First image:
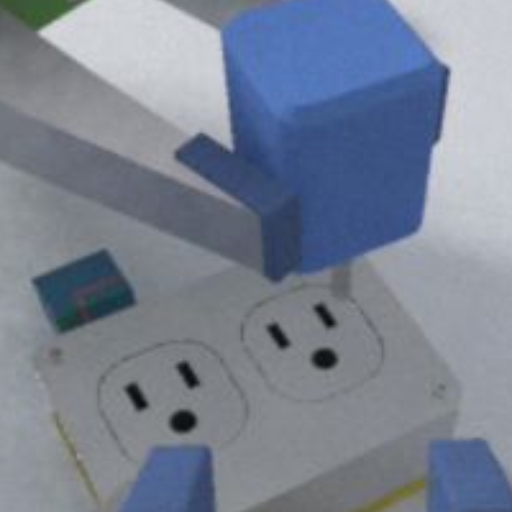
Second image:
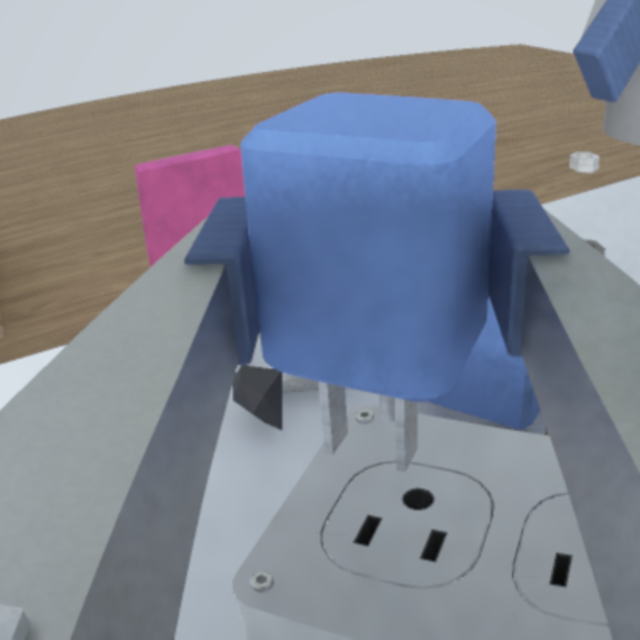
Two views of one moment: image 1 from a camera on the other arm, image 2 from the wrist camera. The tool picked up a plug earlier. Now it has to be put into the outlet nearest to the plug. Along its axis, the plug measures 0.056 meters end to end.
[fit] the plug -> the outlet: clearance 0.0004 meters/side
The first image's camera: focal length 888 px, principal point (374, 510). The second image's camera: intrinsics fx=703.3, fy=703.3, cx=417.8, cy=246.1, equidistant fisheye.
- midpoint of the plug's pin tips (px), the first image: (329, 274)
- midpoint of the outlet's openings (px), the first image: (312, 341)
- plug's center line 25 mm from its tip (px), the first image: (330, 185)
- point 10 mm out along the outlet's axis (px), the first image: (311, 313)
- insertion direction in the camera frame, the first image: [-0.05, 0.45, 0.89]
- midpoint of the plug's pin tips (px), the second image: (382, 435)
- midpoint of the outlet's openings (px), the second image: (409, 519)
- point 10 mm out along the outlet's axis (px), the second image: (408, 481)
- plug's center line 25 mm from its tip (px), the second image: (378, 309)
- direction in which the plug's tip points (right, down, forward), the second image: [0.00, 0.91, 0.40]
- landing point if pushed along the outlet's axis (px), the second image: (385, 515)
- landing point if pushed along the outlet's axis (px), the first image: (328, 332)
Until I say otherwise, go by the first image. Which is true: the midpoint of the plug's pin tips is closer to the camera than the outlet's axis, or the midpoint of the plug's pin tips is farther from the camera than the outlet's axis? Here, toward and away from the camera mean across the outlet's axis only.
farther
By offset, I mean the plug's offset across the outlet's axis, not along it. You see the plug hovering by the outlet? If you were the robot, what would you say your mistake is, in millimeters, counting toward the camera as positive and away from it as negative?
-2.6 mm
